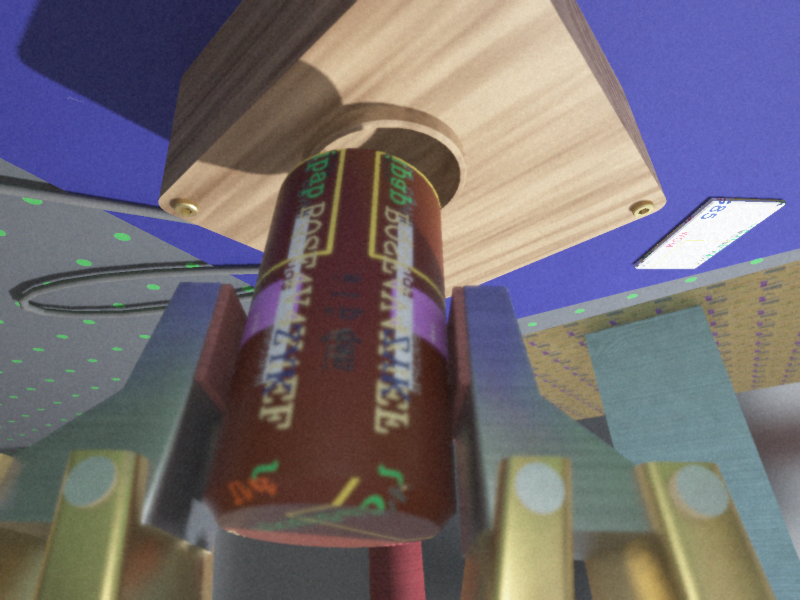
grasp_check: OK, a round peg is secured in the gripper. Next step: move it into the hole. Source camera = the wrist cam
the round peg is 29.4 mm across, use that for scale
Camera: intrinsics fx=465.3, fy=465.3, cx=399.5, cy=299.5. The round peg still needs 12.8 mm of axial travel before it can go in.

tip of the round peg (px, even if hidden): (360, 209)
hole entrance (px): (384, 185)
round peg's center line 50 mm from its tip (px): (333, 496)
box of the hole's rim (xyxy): [307, 127, 460, 228]
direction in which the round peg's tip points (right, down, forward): [0.01, -0.81, 0.59]
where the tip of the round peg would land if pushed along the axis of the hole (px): (358, 155)
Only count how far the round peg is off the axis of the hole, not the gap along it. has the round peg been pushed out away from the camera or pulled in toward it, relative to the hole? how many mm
pulled in toward the camera, 9 mm
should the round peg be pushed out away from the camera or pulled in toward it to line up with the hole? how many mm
pushed out away from the camera, 9 mm
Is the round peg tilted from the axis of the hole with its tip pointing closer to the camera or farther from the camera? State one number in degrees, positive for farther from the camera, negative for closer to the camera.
+10.7
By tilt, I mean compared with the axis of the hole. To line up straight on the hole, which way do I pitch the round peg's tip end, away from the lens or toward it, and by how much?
Toward the lens, 10.7°
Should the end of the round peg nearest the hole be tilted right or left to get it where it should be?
left
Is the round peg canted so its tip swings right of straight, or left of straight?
Right
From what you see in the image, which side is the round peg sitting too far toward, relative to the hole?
The left
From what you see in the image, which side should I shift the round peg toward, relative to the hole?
The right
